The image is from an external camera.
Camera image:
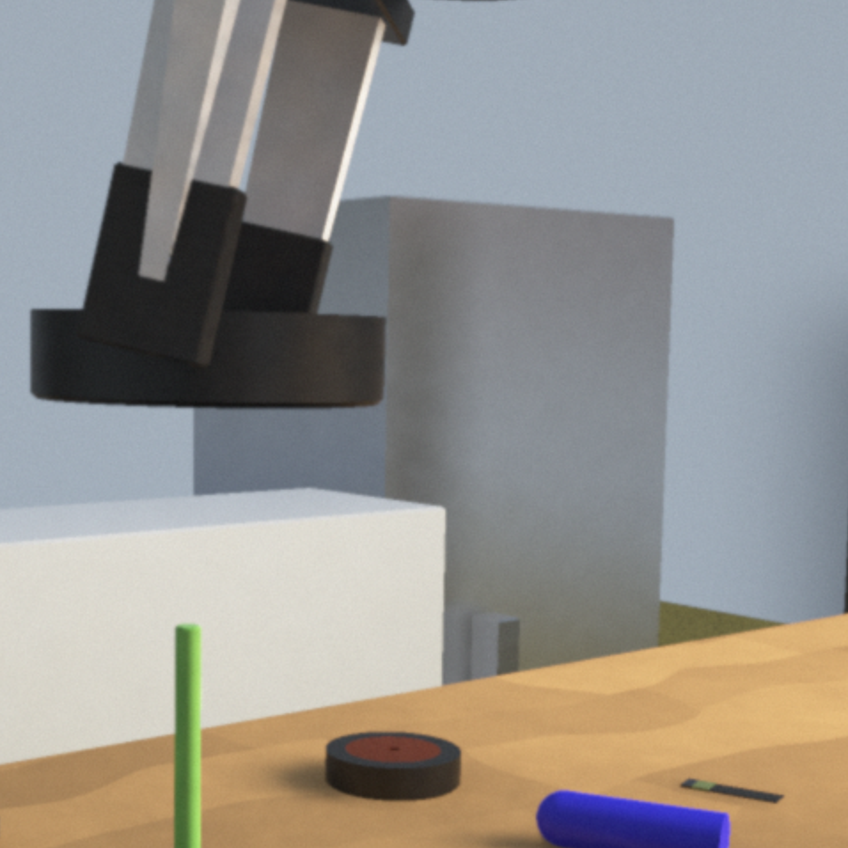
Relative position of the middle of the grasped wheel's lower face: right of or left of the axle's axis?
Right

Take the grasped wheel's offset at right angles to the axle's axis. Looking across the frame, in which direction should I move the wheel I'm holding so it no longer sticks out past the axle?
To the left.

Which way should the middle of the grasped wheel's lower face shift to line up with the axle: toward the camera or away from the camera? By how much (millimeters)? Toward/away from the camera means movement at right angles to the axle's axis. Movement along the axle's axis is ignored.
8.5 mm away

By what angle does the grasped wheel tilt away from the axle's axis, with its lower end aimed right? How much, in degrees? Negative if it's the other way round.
-1

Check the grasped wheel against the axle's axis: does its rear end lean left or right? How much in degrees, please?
1 deg right
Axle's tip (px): (187, 625)
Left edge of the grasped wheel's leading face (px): (30, 396)
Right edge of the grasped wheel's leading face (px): (382, 403)
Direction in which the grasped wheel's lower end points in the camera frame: [-0.02, 0.99, 0.11]
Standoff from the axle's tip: 32.9 mm
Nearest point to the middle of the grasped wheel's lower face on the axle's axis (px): (188, 397)
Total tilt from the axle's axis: 1 deg
